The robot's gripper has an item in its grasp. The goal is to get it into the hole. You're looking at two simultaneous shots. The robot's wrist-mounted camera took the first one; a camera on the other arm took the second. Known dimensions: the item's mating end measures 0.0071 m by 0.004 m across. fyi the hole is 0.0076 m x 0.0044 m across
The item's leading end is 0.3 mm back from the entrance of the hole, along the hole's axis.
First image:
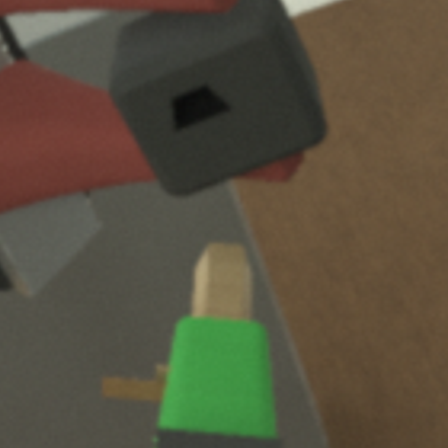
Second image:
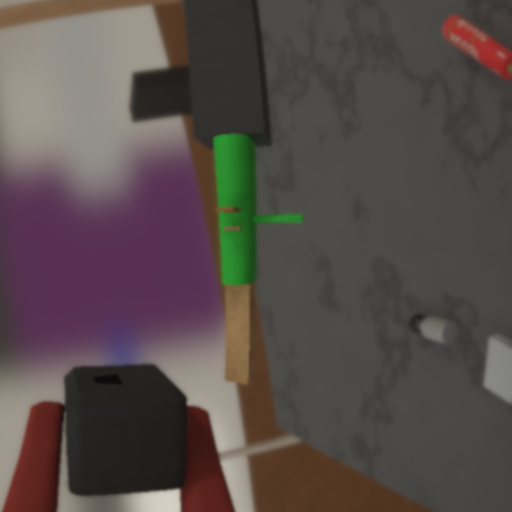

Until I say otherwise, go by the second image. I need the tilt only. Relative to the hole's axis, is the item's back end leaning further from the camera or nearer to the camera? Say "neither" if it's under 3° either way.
neither
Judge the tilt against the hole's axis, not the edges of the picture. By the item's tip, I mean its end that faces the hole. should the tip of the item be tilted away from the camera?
no
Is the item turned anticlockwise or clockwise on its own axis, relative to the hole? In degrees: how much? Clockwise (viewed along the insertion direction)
Clockwise, 29°
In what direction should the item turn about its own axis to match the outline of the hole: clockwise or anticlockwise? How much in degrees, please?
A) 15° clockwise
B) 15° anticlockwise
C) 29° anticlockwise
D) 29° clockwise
C
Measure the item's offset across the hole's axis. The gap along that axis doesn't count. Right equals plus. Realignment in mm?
-21.8 mm
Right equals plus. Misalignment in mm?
21.8 mm
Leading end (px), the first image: x=225, y=256
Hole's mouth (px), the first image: x=196, y=106
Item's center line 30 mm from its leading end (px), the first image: x=218, y=415
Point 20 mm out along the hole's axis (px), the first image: x=196, y=194
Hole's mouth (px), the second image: x=107, y=379
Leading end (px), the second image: x=239, y=378
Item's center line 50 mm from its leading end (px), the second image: x=230, y=71
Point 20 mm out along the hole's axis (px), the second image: x=105, y=259
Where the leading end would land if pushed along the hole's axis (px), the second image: x=238, y=380
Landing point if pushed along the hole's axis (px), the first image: x=225, y=255
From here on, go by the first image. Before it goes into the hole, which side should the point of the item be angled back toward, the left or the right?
It should be angled back toward the left.
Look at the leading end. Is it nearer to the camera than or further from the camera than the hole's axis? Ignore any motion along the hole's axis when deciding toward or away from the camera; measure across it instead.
Further
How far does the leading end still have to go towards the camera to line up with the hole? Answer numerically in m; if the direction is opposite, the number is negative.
0.0216
